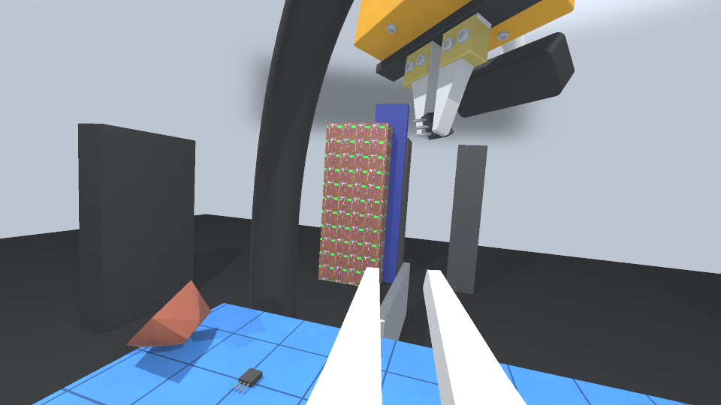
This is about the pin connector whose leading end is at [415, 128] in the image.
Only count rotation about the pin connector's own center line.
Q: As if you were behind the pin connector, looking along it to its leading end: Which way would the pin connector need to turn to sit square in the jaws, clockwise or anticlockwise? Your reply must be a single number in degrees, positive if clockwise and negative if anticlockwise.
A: -14

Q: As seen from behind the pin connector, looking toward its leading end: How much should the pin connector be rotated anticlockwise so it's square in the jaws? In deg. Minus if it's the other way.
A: 14

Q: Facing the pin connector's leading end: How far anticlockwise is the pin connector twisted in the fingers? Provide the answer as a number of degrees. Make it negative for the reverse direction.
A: 14
